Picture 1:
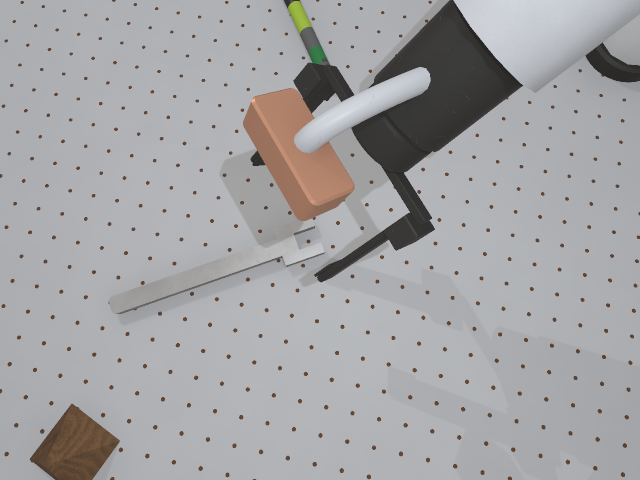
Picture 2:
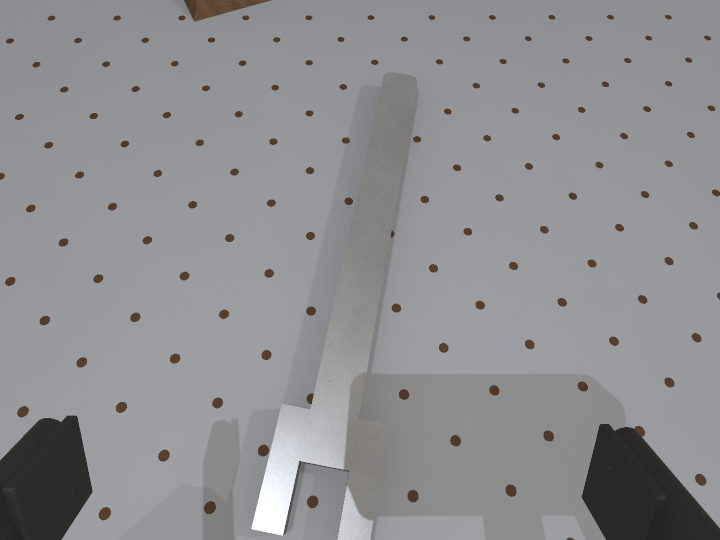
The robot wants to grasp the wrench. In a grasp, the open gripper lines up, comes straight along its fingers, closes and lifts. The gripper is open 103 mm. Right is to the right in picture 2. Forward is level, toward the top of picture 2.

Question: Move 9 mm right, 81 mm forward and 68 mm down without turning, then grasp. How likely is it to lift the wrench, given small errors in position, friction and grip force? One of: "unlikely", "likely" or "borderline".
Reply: borderline

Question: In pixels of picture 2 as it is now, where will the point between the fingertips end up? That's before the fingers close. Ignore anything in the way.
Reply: (365, 254)
